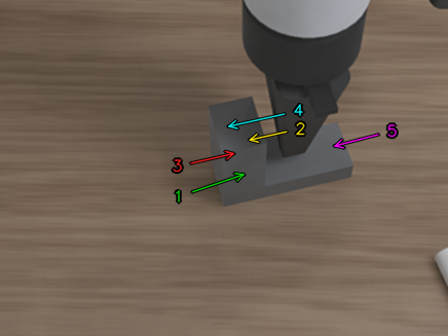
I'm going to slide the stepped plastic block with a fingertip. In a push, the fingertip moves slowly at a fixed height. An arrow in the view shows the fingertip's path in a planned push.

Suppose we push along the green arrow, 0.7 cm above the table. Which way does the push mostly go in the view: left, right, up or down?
right

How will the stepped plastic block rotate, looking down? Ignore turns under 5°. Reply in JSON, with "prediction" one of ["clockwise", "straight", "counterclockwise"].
{"prediction": "straight"}
